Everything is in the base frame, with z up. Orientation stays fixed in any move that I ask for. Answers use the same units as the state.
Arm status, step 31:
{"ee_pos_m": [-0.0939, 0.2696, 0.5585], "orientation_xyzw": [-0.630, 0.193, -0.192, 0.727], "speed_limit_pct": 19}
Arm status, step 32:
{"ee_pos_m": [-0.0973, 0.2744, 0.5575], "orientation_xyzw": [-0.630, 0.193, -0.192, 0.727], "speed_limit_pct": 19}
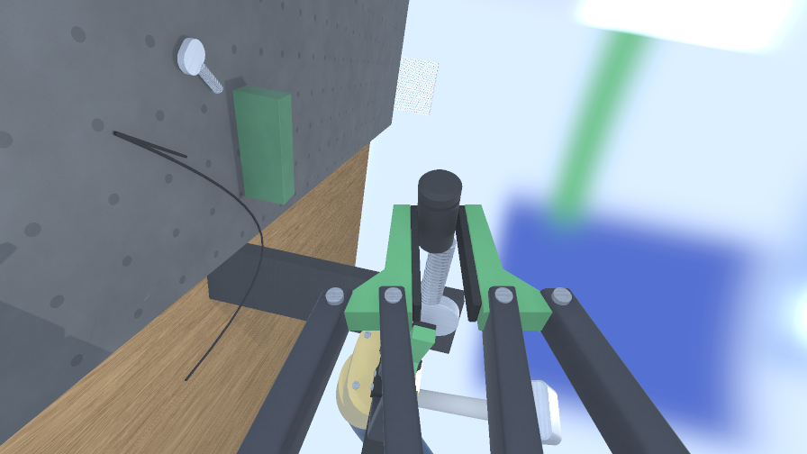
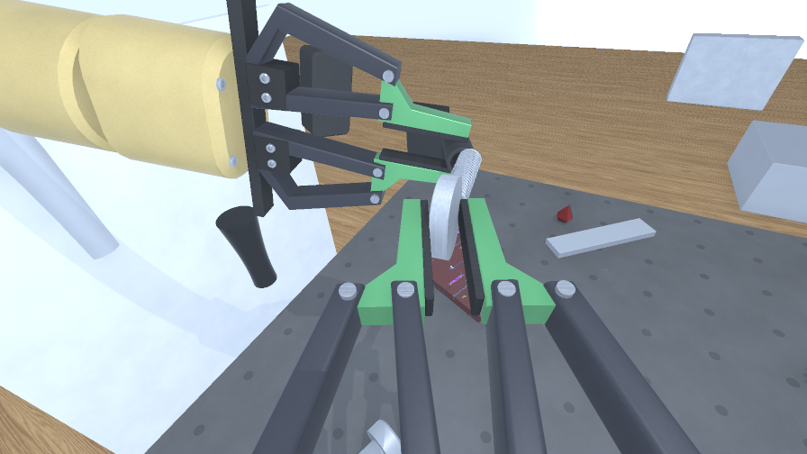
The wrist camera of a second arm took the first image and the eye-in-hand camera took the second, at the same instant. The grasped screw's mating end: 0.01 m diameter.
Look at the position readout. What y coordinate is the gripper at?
0.2744 m

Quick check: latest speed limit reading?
19%
